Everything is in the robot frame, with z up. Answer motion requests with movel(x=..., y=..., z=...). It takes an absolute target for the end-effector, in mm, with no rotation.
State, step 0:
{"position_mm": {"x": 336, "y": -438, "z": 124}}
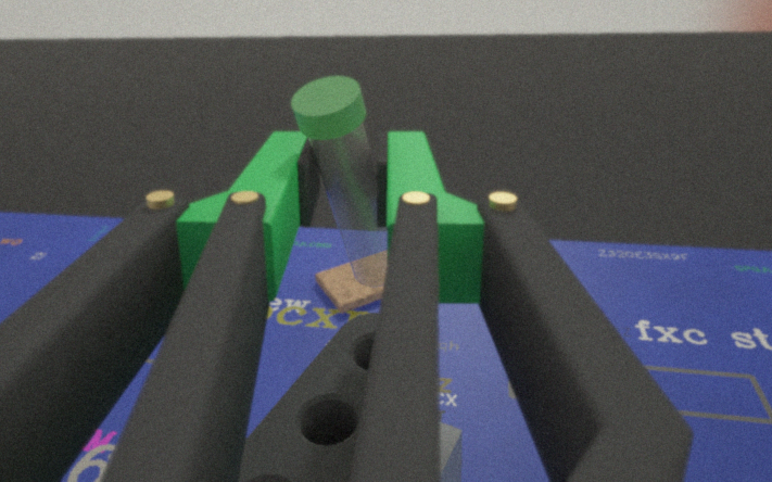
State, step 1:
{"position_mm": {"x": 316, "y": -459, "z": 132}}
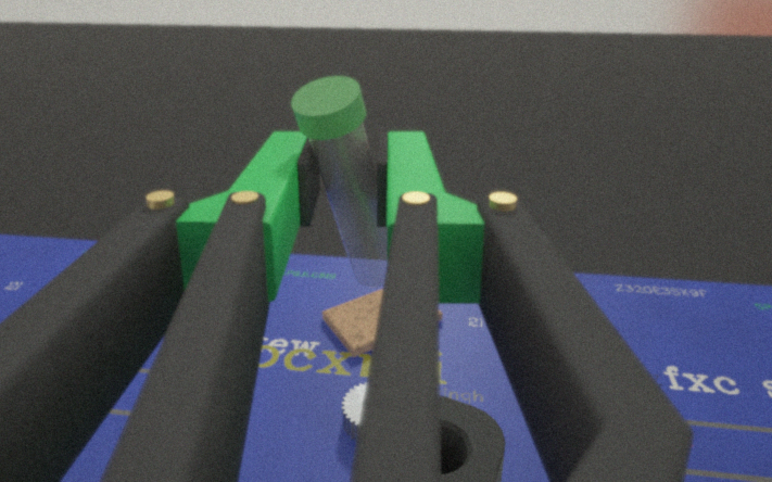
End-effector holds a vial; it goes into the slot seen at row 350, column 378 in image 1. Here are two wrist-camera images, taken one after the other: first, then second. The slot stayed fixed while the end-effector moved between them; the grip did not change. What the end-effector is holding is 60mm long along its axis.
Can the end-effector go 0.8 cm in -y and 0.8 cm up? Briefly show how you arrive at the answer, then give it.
Now at {"x": 316, "y": -459, "z": 132}
Move by {"x": 0, "y": -8, "z": 8}
x: 316 + 0 = 316
y: -459 - 8 = -467
z: 132 + 8 = 140
Answer: movel(x=316, y=-467, z=140)
